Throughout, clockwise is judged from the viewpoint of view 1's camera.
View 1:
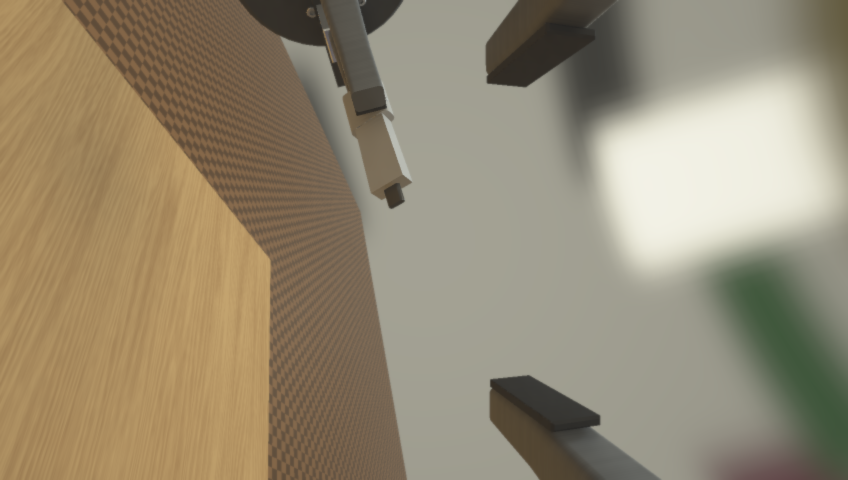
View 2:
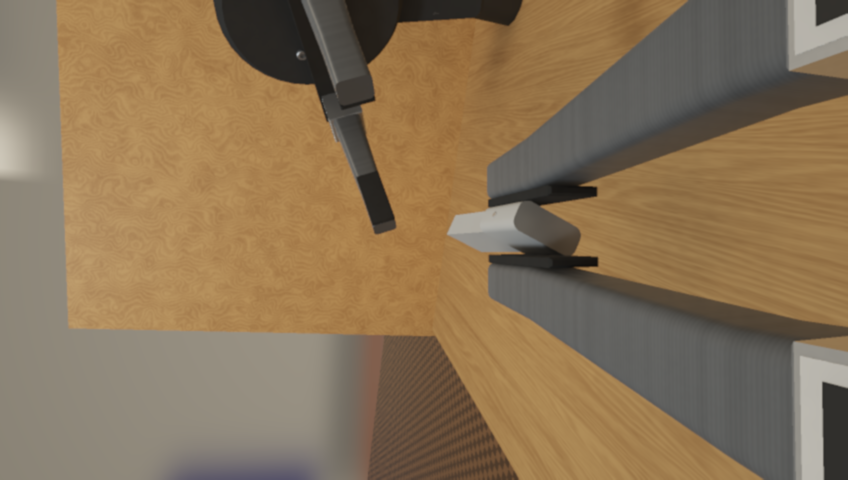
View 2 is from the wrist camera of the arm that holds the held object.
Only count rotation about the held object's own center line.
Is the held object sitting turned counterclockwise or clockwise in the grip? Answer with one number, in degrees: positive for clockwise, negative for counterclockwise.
-26
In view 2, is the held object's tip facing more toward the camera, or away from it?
away
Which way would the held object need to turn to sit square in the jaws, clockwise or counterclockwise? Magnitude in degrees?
clockwise, 26 degrees
